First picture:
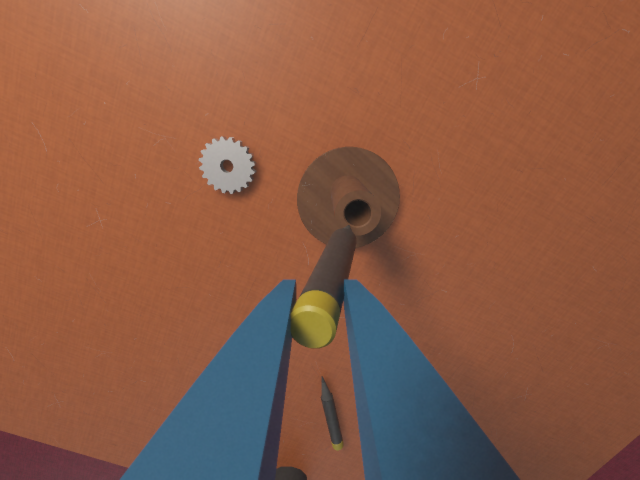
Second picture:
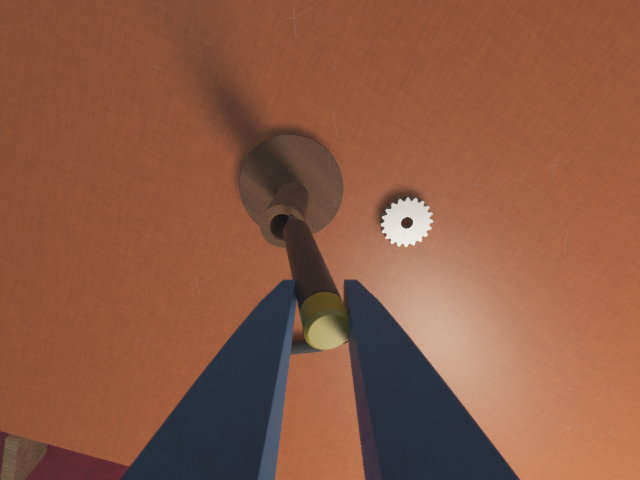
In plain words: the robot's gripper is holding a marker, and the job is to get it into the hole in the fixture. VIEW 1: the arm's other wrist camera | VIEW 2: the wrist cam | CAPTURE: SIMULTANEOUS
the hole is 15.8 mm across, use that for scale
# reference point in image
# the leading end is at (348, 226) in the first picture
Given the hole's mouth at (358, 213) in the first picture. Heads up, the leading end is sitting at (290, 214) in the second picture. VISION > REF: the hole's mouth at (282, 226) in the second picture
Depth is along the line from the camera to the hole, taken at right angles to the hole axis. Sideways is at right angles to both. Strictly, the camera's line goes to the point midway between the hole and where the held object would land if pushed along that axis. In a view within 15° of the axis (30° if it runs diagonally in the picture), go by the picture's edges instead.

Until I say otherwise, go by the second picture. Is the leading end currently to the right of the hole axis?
yes

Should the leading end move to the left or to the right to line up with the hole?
left

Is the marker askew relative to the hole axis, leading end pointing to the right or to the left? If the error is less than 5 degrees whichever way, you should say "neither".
left

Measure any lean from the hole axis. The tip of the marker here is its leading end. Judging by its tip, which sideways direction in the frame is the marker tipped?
Left

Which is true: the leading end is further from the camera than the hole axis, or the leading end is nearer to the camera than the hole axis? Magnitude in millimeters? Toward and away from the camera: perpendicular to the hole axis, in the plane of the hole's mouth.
nearer, 9 mm

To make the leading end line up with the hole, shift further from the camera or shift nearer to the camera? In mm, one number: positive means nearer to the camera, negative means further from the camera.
-9
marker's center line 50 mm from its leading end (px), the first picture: (337, 256)
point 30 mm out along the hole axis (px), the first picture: (365, 228)
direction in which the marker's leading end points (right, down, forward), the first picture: [0.19, -0.31, 0.93]
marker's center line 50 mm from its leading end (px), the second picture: (302, 249)
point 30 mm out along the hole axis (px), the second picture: (275, 246)
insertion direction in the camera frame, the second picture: [0.00, -0.37, 0.93]
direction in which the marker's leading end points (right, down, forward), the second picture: [-0.19, -0.38, 0.91]
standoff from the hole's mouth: 0 mm
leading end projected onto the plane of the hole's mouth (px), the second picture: (290, 214)
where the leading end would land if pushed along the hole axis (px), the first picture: (348, 225)
